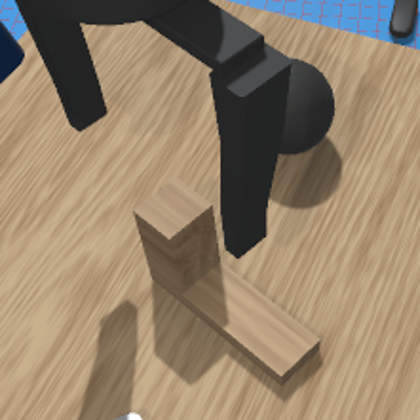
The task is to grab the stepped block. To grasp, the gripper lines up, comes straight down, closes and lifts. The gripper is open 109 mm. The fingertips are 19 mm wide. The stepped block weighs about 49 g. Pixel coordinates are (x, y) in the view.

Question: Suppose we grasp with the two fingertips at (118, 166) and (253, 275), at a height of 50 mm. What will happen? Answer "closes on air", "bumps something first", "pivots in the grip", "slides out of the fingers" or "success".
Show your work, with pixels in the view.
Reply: Way in: clear.
The fingers overlap it by 13 mm from their tips.
Width at the pads: 27 mm
Once gripped, the pads press on it head-on.
Weight: about 49 g
Center of mass: (203, 270), 17 mm horizontally from the middle of where it's gripped
The pads can hold that.
Answer: success
